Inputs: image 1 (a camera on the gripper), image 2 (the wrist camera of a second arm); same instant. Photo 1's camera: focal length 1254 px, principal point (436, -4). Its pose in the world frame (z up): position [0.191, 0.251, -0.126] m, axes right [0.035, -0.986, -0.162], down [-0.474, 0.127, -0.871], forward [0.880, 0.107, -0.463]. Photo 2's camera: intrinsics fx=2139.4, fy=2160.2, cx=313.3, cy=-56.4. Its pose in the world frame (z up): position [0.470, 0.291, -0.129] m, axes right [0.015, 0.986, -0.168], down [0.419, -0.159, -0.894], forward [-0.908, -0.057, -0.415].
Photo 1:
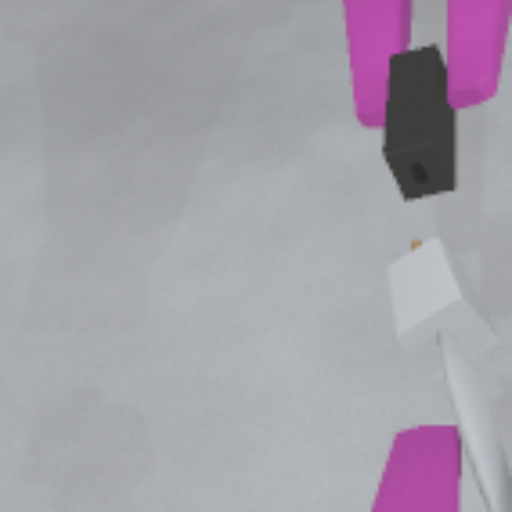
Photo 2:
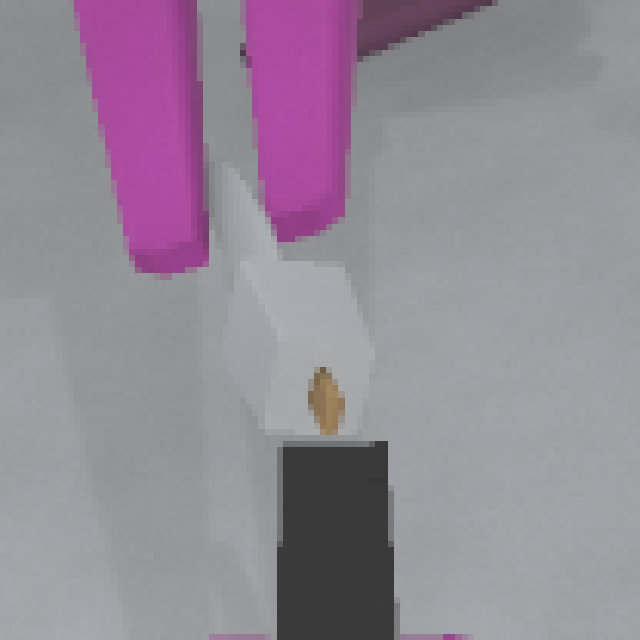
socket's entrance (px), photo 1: (419, 173)
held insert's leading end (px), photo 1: (419, 247)
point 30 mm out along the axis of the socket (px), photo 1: (412, 333)
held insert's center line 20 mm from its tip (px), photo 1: (452, 352)
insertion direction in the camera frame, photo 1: [0.02, -0.56, 0.83]
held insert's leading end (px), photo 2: (333, 416)
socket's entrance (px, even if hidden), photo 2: (334, 498)
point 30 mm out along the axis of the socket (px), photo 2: (332, 306)
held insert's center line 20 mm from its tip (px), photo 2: (277, 302)
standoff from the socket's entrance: 13.8 mm
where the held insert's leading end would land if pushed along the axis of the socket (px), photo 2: (334, 514)
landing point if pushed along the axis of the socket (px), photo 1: (422, 179)
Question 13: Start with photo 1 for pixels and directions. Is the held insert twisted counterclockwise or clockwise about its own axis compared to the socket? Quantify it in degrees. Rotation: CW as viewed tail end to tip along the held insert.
Unclear from this view: probably between 7 degrees clockwise and 25 degrees counterclockwise. A closer look or another angle would help.
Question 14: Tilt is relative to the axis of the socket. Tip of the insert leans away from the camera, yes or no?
Yes
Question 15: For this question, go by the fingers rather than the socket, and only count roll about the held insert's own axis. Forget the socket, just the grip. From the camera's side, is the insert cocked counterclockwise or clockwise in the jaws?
counterclockwise
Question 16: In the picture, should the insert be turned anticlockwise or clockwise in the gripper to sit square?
clockwise
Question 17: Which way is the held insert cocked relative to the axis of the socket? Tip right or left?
left
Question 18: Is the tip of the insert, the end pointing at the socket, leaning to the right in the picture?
No
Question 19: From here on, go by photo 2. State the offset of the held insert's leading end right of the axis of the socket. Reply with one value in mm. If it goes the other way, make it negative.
0.0
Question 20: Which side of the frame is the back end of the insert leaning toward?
Left
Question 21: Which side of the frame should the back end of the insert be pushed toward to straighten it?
Right
